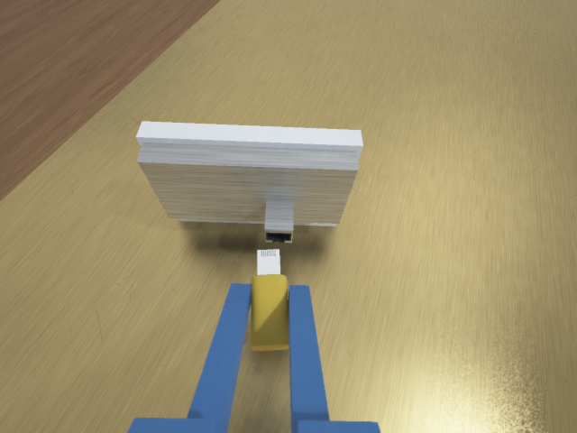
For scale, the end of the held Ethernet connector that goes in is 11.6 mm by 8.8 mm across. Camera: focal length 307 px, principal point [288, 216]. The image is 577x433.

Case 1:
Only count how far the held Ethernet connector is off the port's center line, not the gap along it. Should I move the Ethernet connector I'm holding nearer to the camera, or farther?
I should move it nearer.
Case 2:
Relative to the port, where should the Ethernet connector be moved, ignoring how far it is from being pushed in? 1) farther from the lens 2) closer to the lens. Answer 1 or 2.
2
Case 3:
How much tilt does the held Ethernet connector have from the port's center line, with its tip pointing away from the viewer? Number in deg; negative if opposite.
1
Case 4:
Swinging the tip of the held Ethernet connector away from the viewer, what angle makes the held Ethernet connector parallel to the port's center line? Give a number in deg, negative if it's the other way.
-1
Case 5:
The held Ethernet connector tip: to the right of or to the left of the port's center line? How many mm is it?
left, 5.1 mm
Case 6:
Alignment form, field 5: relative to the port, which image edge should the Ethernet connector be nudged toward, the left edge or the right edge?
Right edge
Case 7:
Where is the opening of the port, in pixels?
[278, 236]
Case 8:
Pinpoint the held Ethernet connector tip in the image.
[268, 252]
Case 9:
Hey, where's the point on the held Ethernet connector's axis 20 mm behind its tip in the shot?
[269, 288]
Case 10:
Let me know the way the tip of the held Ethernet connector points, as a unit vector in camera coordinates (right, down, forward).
[-0.06, -0.84, 0.54]
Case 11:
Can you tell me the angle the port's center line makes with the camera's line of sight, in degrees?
62°
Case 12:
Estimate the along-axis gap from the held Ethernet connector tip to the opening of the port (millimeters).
8.6 mm
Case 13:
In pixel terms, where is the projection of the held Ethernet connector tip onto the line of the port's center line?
[278, 251]
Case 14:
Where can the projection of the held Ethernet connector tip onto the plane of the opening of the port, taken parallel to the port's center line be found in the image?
[269, 237]
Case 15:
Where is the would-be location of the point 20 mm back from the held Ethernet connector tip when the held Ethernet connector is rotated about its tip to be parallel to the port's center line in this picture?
[266, 288]
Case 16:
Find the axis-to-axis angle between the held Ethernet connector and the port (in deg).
4°
